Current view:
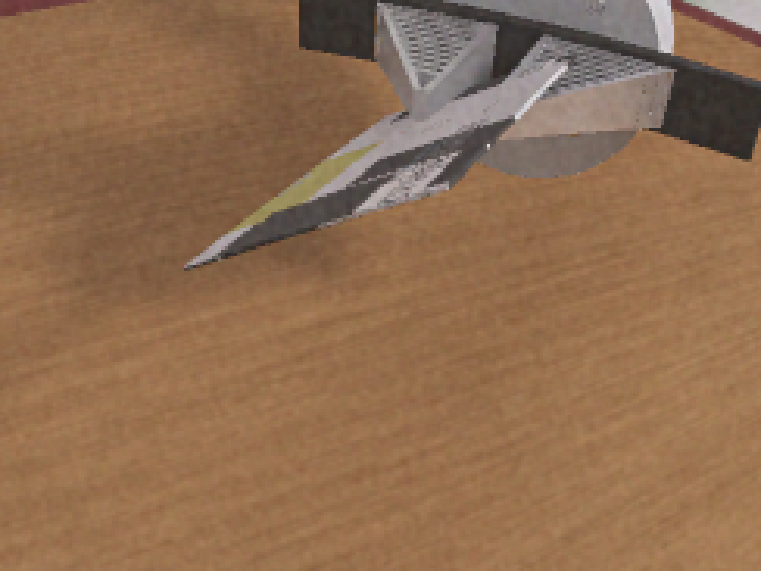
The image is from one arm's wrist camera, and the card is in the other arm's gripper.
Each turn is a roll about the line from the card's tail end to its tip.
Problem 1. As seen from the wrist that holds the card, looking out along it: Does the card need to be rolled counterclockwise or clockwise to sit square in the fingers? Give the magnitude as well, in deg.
counterclockwise, 31°
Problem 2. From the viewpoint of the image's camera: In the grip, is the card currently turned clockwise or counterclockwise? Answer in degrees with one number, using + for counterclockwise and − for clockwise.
31
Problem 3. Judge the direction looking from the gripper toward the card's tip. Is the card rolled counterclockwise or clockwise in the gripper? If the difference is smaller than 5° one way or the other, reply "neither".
clockwise
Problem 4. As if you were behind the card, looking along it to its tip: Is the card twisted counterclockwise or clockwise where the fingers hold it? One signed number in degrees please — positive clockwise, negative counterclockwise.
31
